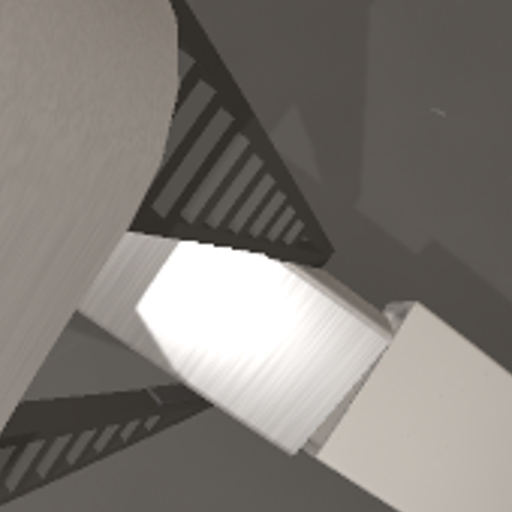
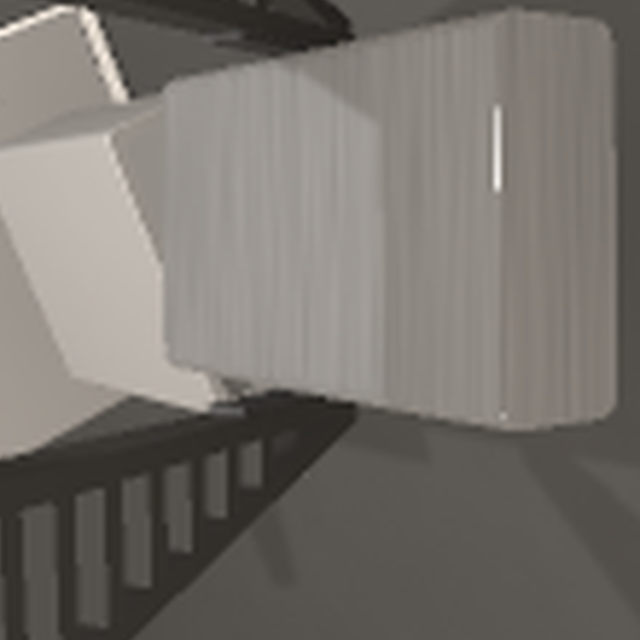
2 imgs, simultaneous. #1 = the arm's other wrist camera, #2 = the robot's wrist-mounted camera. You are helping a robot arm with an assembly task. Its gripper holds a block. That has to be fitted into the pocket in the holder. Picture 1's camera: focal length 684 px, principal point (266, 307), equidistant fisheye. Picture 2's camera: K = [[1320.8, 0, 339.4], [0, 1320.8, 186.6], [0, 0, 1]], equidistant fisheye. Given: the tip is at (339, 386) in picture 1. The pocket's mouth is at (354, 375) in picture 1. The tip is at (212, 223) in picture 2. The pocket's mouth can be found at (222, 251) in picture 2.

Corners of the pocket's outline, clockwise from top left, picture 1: (386, 309), (410, 307), (318, 448), (302, 438)
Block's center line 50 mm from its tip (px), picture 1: (195, 285)
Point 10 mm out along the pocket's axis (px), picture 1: (327, 355)
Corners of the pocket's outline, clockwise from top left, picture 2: (122, 141), (216, 98), (315, 351), (229, 402)
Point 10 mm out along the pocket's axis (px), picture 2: (252, 251)
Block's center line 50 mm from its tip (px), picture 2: (393, 221)
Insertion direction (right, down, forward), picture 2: [-0.56, 0.03, 0.83]
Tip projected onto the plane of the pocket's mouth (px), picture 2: (206, 223)
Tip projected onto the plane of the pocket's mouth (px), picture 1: (345, 390)
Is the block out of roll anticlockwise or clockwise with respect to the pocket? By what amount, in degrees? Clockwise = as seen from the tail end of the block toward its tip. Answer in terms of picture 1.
Clockwise, 24°
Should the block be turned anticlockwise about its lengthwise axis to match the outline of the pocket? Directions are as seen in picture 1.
Yes
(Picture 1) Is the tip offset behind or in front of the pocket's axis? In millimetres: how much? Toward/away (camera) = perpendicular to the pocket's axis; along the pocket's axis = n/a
In front, 1.5 mm
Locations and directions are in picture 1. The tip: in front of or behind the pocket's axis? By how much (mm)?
In front, 1.5 mm
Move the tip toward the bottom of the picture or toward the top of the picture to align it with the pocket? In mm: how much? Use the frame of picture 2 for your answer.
Down, 4.5 mm
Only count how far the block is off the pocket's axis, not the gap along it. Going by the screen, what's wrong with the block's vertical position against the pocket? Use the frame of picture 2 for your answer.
It's high
